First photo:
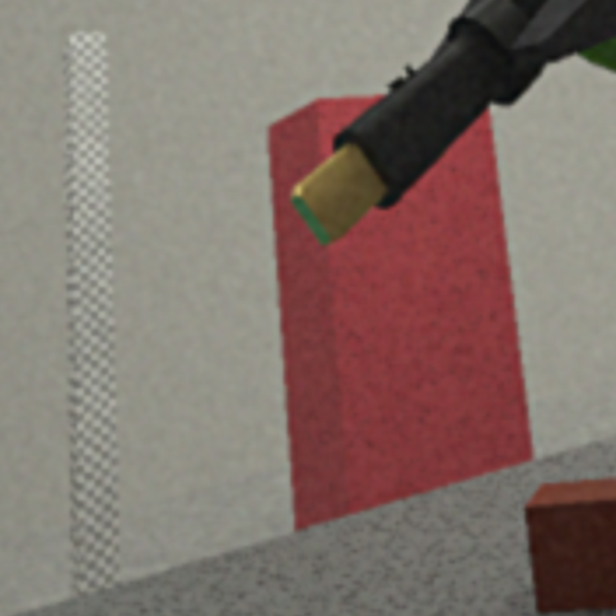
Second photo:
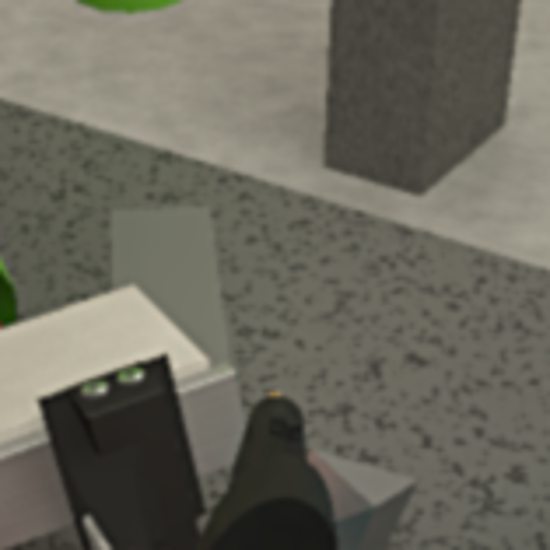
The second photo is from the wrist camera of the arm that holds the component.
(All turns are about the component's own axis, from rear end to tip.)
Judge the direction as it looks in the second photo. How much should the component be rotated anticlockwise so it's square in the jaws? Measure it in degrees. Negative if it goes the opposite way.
17

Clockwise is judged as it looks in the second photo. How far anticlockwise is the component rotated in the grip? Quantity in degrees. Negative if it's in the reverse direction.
-17
